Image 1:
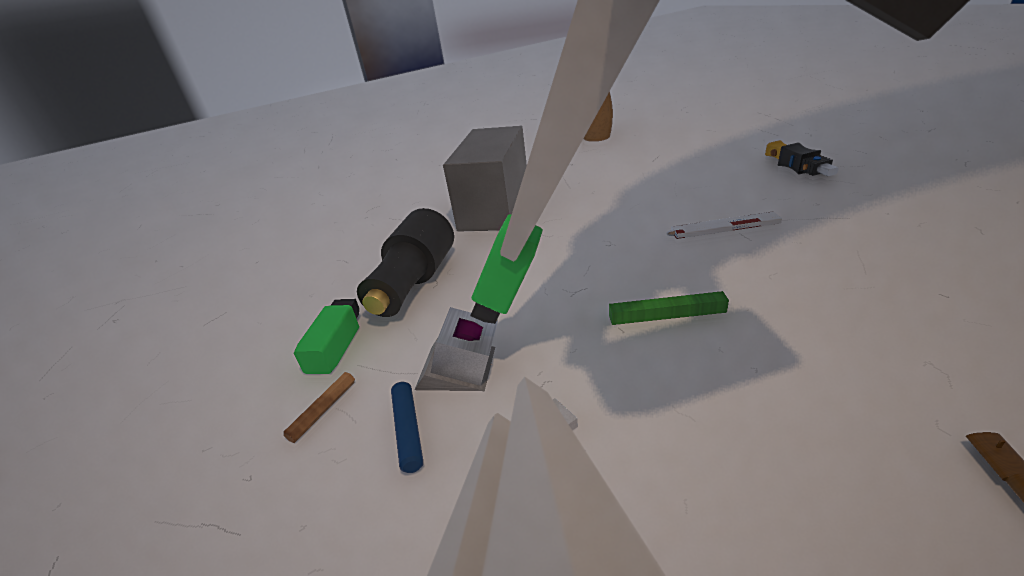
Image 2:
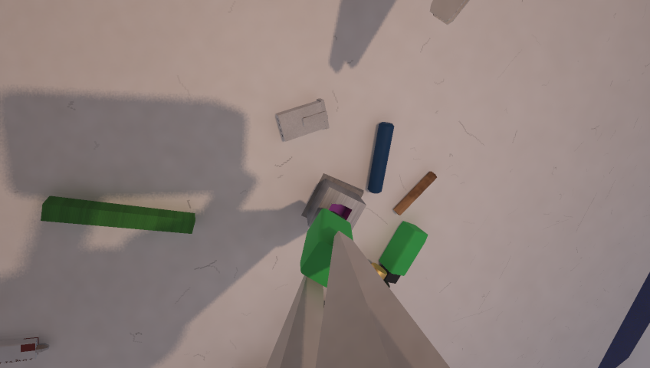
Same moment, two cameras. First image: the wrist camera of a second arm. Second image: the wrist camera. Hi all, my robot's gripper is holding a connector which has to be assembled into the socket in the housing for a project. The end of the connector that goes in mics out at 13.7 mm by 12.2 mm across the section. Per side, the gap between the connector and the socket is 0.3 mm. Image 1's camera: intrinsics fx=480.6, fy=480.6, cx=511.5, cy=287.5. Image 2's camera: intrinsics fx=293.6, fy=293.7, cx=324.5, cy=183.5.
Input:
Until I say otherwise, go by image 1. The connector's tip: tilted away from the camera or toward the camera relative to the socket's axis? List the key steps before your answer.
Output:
If it were straight, the connector would be seen about 50° from end-on
It's seen about 53° from end-on
Its back end leans 53 - 50 = 3° away from the camera, so its tip points toward the camera
So: toward

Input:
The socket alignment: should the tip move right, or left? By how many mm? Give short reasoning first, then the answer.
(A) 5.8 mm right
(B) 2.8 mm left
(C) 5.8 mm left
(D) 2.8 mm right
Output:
Tip at (485, 313), socket at (468, 330)
Gap along the axis ≈ 11.0 mm
Pushed straight in, it lands at (481, 330)
Its miss has a component of 12.1 px right
Scale that way ≈ 2.07 px/mm
Offset = 12.1 / 2.07 = 5.8 mm
So: C

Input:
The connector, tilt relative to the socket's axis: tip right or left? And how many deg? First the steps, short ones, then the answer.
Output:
Tip at (485, 313)
30 mm back along its center line: (507, 263)
If it were straight, that would be at (498, 261)
The difference has a component of 9.4 px right
At about 2.29 px/mm, that's 9.4 / 2.29 = 4.1 mm
Its back end leans asin(4.1 / 30) = 8° that way, so its tip points left
So: 8° left

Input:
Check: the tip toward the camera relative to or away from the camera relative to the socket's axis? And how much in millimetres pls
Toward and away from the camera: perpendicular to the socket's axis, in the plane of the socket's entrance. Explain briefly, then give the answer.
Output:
Image 1: tip at (485, 313), socket at (468, 330)
Image 2: tip at (329, 222), socket at (337, 215)
Let g be the gap along the axis, d the offset away from image 1's camera, and s the offset to the right in image 1
s ≈ 5.8 mm
In image 1 it looks 9.6 mm out along the axis: 0.74 g + 0.67 d - 0.01 s = 9.6
In image 2 it looks -5.6 mm across the axis (right is positive): -0.74 d - 0.67 s = -5.6
Solving: g = 11.0 mm, d = 2.3 mm
So: 2.3 mm away

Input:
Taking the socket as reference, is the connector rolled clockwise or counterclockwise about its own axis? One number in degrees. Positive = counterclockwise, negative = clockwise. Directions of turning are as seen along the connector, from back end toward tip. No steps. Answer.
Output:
-4
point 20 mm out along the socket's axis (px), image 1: (476, 298)
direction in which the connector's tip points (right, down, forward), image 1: [-0.36, 0.76, 0.55]
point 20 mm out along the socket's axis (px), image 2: (343, 229)
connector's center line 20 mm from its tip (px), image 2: (328, 236)
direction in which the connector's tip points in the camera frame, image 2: [0.03, -0.23, 0.97]
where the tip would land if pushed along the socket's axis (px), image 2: (326, 215)
